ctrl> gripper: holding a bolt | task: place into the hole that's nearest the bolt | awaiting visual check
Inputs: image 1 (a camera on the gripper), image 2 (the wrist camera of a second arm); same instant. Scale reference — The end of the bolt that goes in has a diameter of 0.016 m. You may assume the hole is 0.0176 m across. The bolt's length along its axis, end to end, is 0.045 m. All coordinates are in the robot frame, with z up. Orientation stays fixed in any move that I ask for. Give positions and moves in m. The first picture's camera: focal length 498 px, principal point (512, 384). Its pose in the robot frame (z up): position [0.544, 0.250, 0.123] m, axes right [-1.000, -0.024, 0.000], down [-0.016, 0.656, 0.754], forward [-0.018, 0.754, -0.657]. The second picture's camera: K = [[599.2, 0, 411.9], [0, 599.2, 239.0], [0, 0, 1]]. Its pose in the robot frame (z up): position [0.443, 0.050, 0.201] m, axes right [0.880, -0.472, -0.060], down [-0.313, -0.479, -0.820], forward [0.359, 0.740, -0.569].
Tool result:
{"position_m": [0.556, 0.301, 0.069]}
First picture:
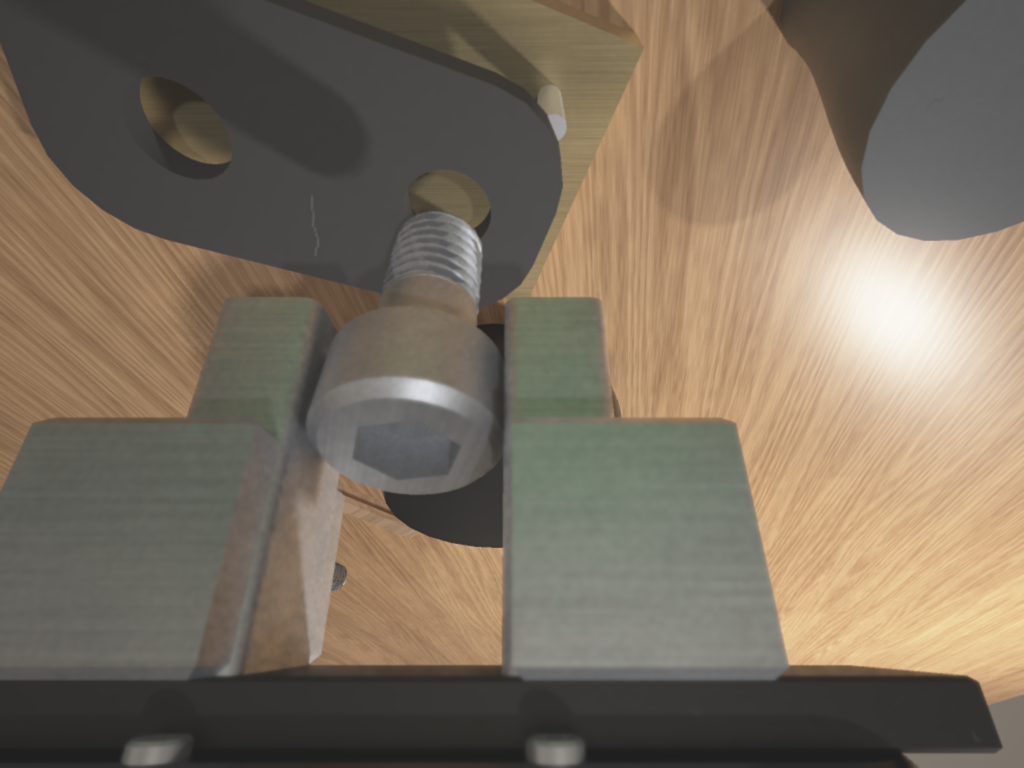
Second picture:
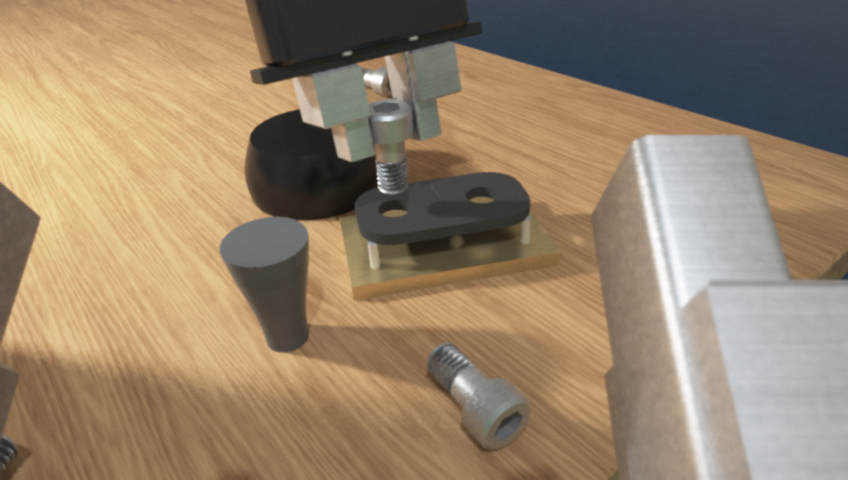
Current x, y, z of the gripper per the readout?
[0.556, 0.301, 0.069]
